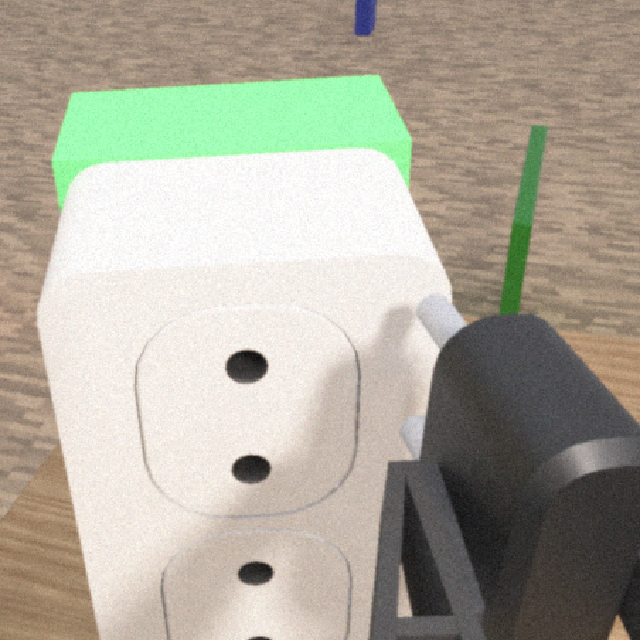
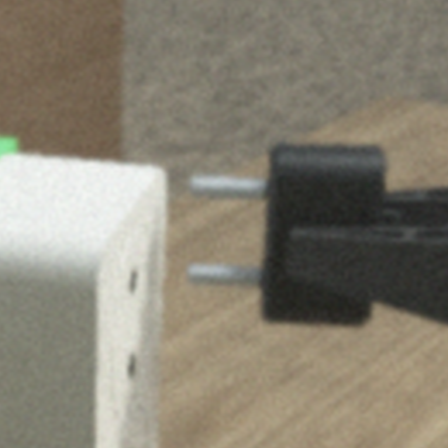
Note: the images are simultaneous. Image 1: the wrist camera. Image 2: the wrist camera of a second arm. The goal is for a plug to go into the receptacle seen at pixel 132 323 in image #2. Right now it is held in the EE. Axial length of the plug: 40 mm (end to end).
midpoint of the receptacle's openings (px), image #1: x=249, y=420
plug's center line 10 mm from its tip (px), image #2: x=236, y=233
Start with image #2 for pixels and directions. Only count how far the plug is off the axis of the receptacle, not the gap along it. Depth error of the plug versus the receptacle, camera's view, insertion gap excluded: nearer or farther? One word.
farther
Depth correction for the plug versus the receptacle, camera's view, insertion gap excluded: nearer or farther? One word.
nearer
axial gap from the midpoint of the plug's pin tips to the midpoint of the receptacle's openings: 6.5 mm
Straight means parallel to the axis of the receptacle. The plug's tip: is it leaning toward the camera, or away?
toward
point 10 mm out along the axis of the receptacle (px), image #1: x=253, y=467
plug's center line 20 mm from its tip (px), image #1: x=485, y=469
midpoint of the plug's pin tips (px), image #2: x=189, y=231
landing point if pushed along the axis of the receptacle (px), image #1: x=412, y=340
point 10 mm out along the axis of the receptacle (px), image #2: x=179, y=329
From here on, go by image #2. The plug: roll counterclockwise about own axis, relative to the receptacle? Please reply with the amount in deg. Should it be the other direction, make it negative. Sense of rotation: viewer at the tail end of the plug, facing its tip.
-3
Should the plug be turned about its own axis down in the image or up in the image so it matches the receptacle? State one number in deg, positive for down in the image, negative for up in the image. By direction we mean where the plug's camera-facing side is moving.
3
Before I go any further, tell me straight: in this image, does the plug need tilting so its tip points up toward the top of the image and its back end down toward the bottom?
Yes
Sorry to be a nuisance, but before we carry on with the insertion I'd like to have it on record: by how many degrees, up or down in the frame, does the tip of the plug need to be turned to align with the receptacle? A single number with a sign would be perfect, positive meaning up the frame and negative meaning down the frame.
+4°
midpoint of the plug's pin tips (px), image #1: x=422, y=368
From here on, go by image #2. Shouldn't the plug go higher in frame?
No
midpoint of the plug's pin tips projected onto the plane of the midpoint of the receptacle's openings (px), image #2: x=159, y=228
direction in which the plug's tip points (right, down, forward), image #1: [-0.19, -0.55, 0.82]
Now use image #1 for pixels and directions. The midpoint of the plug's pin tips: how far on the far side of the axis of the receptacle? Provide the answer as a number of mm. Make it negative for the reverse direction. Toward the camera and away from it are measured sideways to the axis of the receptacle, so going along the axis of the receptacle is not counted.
-8.2
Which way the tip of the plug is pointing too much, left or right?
It points too much to the left.
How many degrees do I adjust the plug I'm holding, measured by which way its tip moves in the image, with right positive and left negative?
9°
